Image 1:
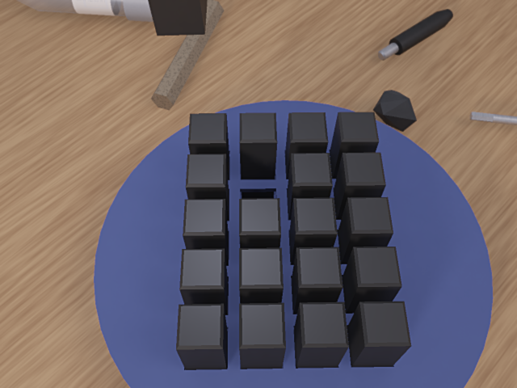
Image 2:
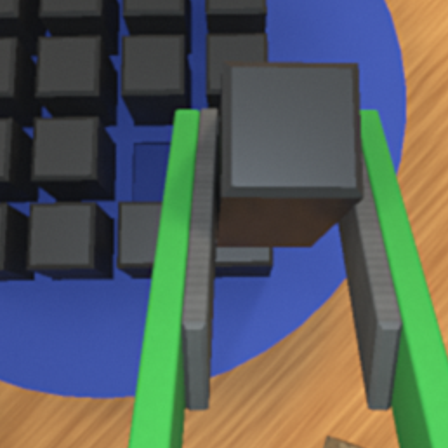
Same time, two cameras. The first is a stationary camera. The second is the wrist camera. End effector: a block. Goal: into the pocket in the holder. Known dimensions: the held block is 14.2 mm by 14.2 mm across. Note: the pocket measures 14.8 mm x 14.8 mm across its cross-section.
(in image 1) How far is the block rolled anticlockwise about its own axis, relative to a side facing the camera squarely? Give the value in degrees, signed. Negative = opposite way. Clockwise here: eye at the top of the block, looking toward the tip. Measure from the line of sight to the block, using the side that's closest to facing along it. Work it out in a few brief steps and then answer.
Across its tip, its midline runs from (162, 21) to (203, 20)
Square to the camera, that would run from (162, 24) to (203, 17)
So it's rolled about 12° clockwise
So: -12

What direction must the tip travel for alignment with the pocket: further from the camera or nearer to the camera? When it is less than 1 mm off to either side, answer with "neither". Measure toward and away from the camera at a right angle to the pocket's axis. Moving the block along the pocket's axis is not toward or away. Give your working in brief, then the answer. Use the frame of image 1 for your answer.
Image 1: tip at (183, 20), pocket at (258, 204)
Image 2: tip at (263, 201), pocket at (162, 171)
Let g be the gap along the axis, d the offset away from image 1's camera, and s the offset to the right in image 1
s ≈ -21.3 mm
In image 1 it looks 54.9 mm out along the axis: 0.49 g + 0.87 d + 0.09 s = 54.9
In image 2 it looks -10.7 mm out along the axis: 0.23 g - 0.91 d + 0.34 s = -10.7
Solving: g = 75.4 mm, d = 22.9 mm
So: nearer

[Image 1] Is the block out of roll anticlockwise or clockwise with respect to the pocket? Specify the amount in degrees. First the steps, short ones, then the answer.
Across its tip, its midline runs from (162, 21) to (203, 20)
Matched to the pocket, that would run from (162, 21) to (203, 19)
So it's rolled about 1° clockwise
So: 1° clockwise

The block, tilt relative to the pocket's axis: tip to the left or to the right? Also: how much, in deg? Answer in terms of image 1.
2° right
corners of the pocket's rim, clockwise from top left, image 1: (239, 188), (276, 188), (277, 220), (239, 221)
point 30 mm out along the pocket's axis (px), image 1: (259, 162)
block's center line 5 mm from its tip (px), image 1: (180, 7)
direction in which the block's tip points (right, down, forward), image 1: [0.04, 0.50, 0.86]
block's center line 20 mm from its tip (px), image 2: (273, 175)
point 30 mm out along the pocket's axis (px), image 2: (149, 142)
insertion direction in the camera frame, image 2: [0.00, 0.25, 0.97]
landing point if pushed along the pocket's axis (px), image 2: (255, 254)
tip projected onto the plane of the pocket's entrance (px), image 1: (203, 161)

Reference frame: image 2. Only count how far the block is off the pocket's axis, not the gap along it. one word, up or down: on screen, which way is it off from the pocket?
down

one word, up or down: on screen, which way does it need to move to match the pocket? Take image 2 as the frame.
up
